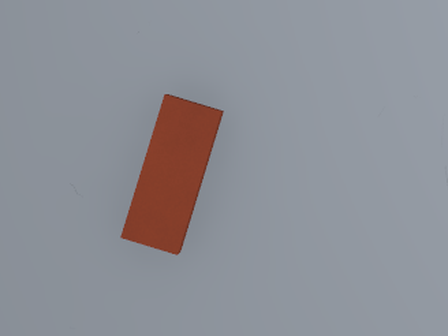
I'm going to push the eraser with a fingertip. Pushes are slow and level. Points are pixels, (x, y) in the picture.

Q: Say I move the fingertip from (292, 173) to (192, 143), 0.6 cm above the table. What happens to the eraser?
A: It slides, and turns counterclockwise by about 30° (seen from above).
